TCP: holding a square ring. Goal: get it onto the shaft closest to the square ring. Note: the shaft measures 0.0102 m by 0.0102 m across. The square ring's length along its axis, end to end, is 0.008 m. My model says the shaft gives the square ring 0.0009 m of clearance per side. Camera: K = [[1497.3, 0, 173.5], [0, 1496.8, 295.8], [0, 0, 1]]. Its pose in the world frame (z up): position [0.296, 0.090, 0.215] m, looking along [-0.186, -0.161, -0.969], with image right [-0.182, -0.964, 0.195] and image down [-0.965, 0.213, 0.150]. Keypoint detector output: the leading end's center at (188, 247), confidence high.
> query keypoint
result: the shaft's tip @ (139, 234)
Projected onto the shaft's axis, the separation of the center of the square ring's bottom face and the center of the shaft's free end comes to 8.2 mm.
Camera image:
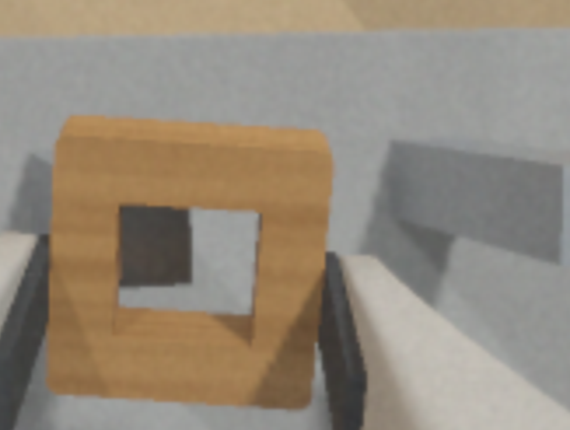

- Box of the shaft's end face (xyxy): [84, 178, 192, 290]
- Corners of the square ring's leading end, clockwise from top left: (64, 112), (328, 129), (305, 375), (55, 358)
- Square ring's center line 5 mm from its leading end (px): (187, 264)
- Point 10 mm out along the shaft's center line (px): (158, 246)
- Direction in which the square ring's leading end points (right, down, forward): [0.03, -0.32, 0.95]
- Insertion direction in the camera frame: [-0.19, -0.15, 0.97]
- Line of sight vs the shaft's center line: 12 degrees
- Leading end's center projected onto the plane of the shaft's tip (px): (170, 237)
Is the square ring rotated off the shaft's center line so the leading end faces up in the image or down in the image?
Up
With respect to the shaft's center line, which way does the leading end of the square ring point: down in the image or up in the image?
Up
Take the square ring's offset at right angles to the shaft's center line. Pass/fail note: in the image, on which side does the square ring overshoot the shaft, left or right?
Right
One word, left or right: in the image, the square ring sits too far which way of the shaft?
right
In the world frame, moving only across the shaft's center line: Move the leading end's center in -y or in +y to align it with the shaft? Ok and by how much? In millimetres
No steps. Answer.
3.0 mm +y
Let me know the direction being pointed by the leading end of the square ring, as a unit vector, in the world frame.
[0.13, -0.25, -0.96]
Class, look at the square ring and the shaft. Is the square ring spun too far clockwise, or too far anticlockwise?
clockwise
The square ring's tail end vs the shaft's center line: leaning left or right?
Left
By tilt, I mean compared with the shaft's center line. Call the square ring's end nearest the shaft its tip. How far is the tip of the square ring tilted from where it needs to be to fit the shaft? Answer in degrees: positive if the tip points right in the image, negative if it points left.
+13°
